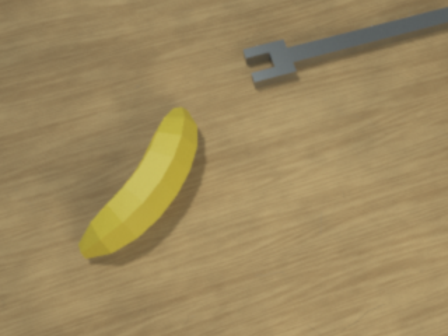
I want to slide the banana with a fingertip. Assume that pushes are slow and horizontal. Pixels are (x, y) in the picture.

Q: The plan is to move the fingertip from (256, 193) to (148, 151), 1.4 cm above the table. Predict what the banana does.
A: It slides, and turns counterclockwise by about 35° (seen from above).

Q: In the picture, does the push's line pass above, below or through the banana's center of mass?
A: Above it

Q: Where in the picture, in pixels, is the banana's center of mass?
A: (150, 181)

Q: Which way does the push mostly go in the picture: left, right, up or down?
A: left
